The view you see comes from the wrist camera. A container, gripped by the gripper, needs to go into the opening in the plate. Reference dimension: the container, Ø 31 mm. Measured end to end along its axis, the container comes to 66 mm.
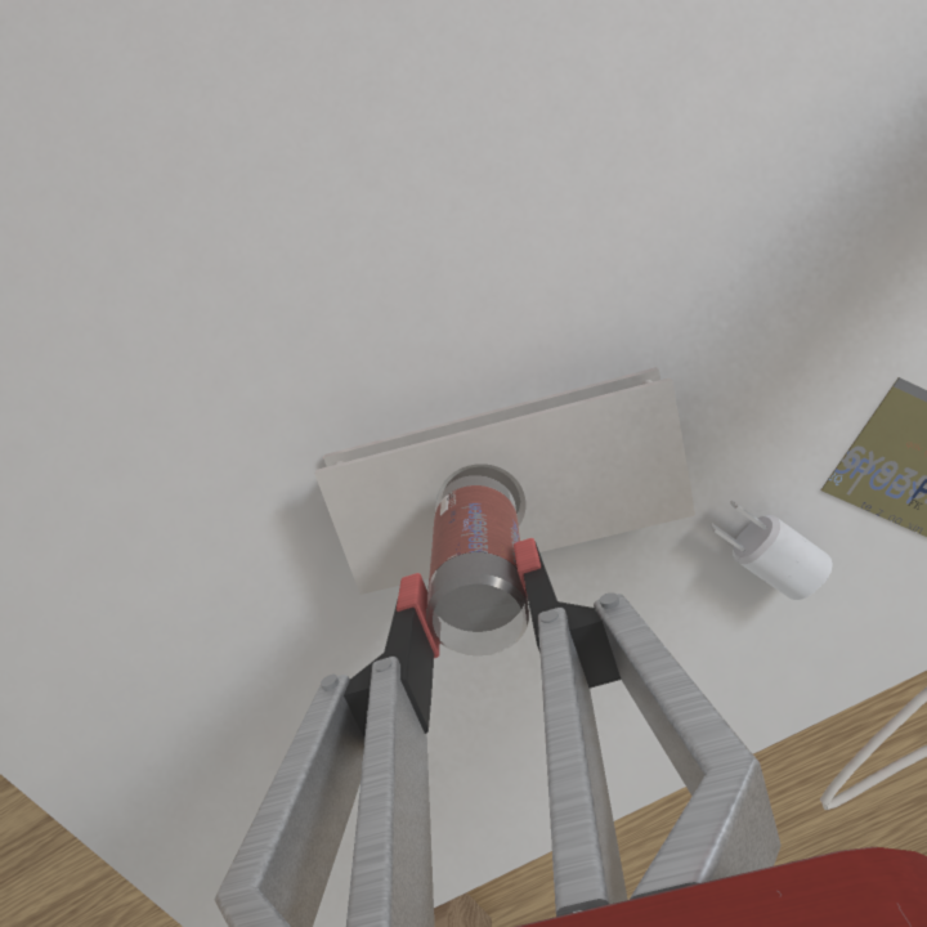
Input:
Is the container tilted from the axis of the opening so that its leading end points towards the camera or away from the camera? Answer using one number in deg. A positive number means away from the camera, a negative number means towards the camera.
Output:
-5

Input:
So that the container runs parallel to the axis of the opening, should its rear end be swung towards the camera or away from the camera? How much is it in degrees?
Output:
Towards, 5°

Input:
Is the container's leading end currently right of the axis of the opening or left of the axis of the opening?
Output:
Left

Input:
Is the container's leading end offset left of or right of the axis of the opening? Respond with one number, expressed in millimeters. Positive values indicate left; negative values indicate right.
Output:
+2.2

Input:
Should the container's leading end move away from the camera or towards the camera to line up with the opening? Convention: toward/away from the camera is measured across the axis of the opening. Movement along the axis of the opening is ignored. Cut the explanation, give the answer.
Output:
Away
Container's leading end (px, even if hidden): (475, 508)
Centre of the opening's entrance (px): (480, 506)
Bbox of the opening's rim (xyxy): [441, 469, 520, 541]
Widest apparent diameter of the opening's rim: 80 px
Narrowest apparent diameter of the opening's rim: 72 px
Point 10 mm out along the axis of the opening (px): (481, 516)
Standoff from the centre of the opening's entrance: 8.4 mm
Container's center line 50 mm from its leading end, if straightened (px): (478, 575)
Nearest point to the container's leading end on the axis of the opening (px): (481, 515)
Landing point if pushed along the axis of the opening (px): (475, 499)
